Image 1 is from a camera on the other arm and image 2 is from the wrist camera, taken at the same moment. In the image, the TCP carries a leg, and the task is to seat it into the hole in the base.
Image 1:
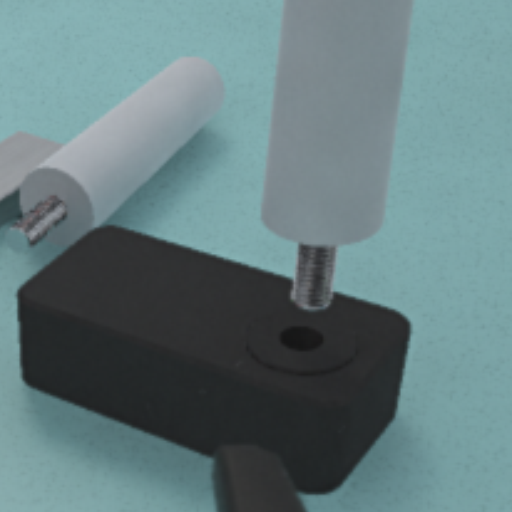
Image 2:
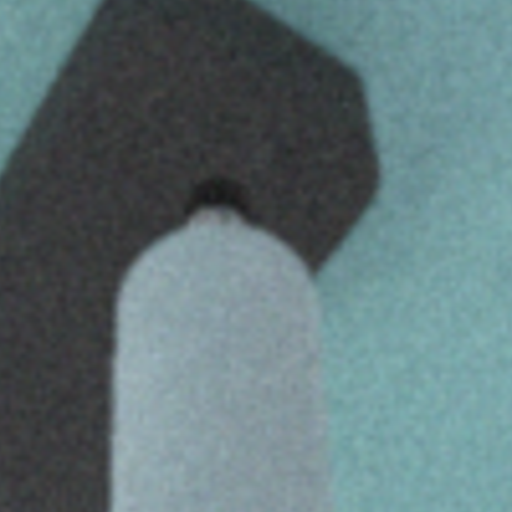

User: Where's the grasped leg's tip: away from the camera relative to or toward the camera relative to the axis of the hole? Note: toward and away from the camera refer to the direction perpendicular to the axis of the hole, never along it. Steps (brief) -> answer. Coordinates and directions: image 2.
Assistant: Image 2: leading end at x=216, y=236, hole at x=219, y=210
Image 1: leading end at x=311, y=300, hole at x=301, y=338
Let g be the gap along the axis, d the offset away from image 2's camera, and s the offset to the right in image 2
s ≈ -0.4 mm
In image 2 it looks 3.0 mm out along the axis: 0.45 g + 0.89 d = 3.0
In image 1 it looks 7.9 mm out along the axis: 0.82 g - 0.12 d - 0.55 s = 7.9
Solving: g = 9.2 mm, d = -1.3 mm
Final answer: toward
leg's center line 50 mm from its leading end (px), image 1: x=339, y=67
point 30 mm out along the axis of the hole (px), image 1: x=316, y=211
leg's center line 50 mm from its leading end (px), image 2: x=221, y=470
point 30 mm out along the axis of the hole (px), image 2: x=222, y=331
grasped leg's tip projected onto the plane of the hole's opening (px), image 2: x=215, y=202
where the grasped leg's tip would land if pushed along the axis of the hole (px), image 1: x=306, y=337
